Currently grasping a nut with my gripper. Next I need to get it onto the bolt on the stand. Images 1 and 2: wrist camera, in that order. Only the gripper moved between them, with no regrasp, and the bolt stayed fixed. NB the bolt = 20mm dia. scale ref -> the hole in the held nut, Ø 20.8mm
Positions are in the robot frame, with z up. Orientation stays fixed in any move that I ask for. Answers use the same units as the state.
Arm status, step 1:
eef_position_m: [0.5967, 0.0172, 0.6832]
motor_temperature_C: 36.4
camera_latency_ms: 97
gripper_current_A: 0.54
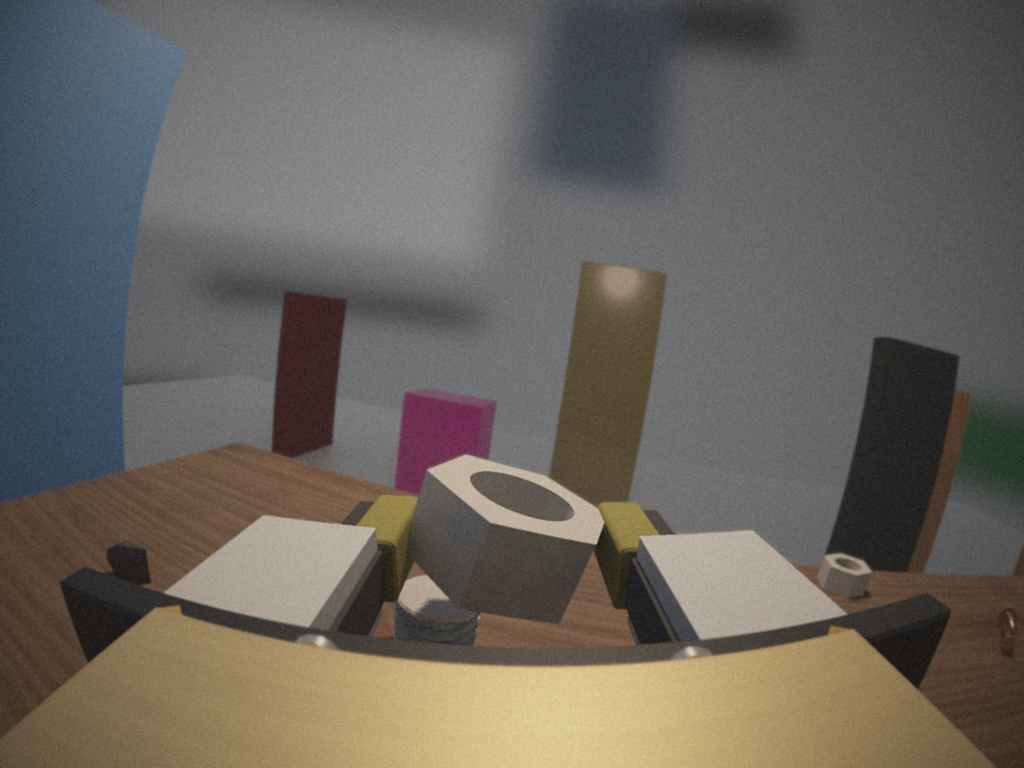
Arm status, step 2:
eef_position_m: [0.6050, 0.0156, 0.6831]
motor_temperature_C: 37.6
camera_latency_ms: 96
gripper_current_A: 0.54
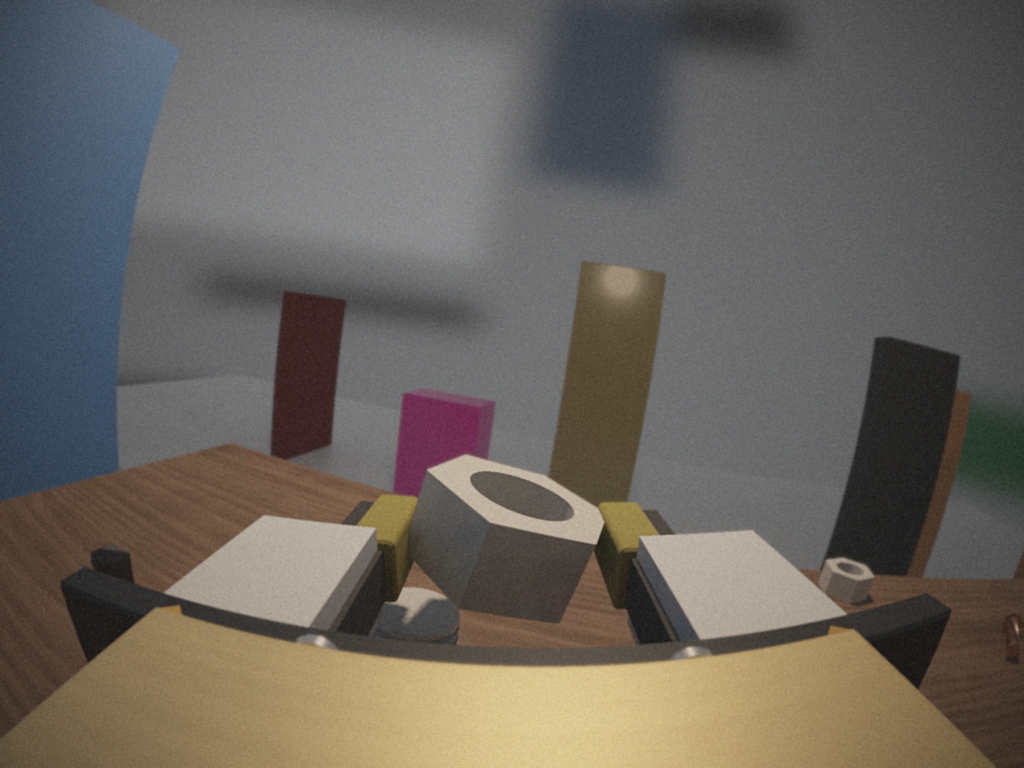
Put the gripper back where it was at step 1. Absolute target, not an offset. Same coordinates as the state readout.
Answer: [0.5967, 0.0172, 0.6832]
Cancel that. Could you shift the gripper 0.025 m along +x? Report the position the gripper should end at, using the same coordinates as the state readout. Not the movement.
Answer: [0.6300, 0.0156, 0.6831]
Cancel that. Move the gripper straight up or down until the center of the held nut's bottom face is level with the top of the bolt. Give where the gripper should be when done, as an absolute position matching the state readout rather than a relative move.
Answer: [0.6050, 0.0156, 0.6699]
